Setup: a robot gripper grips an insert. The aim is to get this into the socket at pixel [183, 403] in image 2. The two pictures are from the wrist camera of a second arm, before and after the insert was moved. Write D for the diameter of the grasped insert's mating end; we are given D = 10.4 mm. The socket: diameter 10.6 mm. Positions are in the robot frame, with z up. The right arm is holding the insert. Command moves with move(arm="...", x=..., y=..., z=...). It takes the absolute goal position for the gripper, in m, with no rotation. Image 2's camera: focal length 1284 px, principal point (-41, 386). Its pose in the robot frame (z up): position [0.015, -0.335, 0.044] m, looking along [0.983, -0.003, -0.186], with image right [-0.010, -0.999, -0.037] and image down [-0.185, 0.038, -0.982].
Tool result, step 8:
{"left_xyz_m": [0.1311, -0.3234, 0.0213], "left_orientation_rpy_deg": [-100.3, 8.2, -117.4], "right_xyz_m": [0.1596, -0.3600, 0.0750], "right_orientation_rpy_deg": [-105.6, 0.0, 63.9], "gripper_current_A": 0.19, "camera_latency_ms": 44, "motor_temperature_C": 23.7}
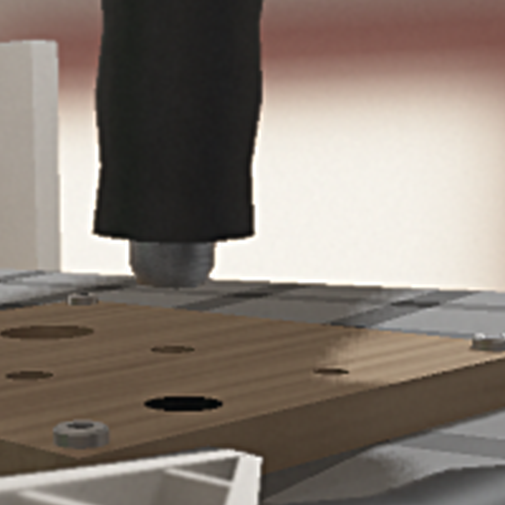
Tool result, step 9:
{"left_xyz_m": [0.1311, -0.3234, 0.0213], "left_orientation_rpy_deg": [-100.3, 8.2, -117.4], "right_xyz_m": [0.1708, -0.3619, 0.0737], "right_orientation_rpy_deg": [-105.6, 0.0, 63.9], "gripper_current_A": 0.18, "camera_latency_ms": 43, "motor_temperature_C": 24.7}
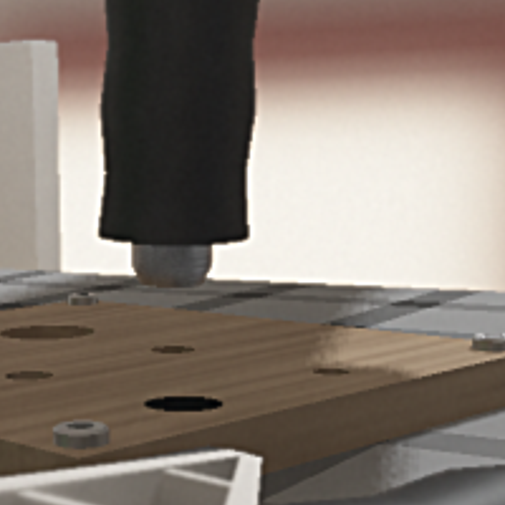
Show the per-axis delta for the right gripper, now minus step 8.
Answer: [0.0112, -0.0019, -0.0013]
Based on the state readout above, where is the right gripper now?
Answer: [0.1708, -0.3619, 0.0737]
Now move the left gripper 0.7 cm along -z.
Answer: move(arm="left", x=0.1311, y=-0.3234, z=0.0143)
